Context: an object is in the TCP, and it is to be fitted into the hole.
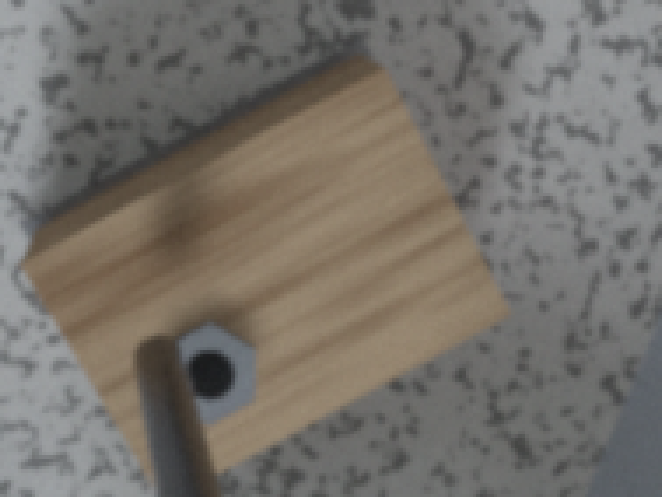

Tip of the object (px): (158,359)
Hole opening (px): (209,374)
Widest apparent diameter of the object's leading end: 52 px
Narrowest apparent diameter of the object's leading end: 49 px
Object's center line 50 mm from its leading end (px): (184,477)
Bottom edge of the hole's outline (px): (210,400)
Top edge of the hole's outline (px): (208,349)
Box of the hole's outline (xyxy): [183, 349, 235, 400]
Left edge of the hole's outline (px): (183,375)
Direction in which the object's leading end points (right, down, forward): [-0.19, -0.33, 0.92]
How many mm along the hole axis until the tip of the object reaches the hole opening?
Unclear when looking along the axis: probably 0 to 18 mm. A side view would help.
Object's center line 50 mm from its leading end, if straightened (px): (159,452)
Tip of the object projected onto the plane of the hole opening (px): (158,342)
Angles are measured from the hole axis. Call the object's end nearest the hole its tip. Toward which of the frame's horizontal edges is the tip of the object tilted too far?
Toward the top edge
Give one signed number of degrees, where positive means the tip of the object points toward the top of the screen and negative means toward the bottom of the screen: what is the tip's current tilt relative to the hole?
4
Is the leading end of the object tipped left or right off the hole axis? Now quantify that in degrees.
Left, 3°
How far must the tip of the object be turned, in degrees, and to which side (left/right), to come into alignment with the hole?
3 degrees, right
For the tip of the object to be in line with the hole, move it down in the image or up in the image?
Down
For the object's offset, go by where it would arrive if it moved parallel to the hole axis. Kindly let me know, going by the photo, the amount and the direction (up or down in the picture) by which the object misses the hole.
Up, 5.1 mm
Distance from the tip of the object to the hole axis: 8.9 mm
